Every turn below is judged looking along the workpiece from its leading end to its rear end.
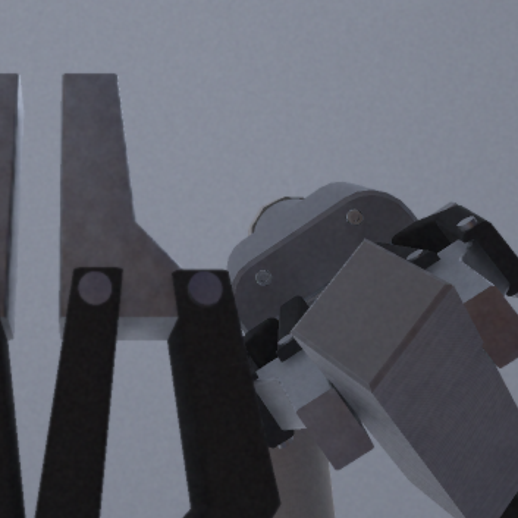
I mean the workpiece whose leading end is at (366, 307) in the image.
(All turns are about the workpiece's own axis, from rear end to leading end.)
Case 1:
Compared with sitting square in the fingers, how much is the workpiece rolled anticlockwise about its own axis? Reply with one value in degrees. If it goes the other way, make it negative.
20
